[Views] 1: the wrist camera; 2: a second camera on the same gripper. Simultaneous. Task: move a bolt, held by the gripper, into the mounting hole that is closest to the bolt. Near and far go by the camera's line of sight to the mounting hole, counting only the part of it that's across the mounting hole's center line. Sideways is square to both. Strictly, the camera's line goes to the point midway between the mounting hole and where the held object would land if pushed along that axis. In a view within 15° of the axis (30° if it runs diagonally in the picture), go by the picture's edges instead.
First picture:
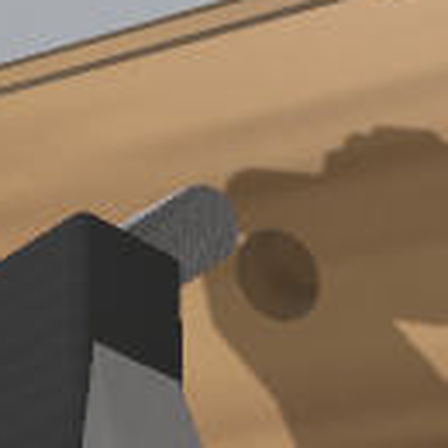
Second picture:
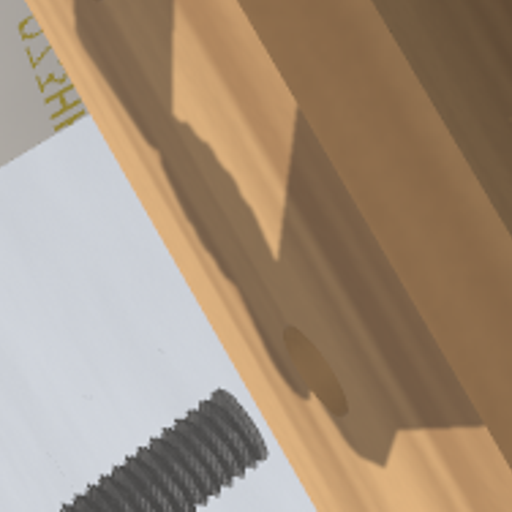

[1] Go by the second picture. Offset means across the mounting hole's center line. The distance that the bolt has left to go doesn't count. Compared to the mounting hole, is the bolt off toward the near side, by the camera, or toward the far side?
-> Toward the far side, 5.1 mm.
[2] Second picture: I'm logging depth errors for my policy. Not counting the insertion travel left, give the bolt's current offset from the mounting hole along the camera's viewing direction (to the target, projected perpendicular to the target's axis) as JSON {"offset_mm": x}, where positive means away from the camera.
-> {"offset_mm": 5.1}
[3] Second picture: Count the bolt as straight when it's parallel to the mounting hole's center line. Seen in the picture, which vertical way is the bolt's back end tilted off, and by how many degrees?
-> Down, 2°
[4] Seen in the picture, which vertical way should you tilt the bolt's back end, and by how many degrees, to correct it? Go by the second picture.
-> Up, 2°
